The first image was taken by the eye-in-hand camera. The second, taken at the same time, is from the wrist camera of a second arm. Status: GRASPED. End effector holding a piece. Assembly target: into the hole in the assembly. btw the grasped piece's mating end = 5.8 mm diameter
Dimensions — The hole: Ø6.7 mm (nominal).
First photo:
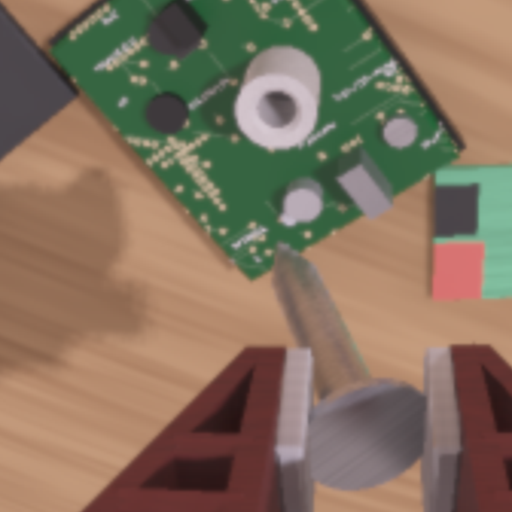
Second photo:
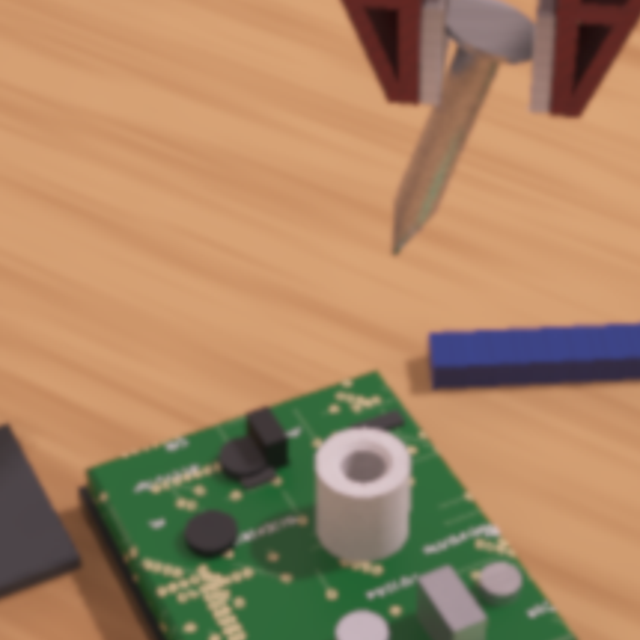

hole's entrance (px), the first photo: [276, 112]
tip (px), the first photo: [279, 244]
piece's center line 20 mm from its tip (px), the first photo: [320, 334]
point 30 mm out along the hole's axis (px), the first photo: [256, 200]
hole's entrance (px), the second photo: [363, 461]
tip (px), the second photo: [393, 254]
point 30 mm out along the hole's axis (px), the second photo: [364, 304]
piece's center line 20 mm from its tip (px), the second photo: [444, 136]
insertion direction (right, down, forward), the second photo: [-0.02, 0.80, 0.60]
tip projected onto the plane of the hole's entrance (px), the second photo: [389, 469]
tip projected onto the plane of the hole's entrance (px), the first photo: [299, 116]

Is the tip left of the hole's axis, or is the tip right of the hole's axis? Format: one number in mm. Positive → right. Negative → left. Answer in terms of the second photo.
3.7

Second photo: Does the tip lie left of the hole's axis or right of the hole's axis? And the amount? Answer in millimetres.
3.7 mm right

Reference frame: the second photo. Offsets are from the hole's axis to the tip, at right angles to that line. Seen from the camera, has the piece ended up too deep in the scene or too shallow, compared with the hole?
Too shallow

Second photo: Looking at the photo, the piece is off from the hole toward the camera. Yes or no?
Yes

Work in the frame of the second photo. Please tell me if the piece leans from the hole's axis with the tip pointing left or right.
left

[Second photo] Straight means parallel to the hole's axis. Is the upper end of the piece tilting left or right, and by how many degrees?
Right, 17 degrees
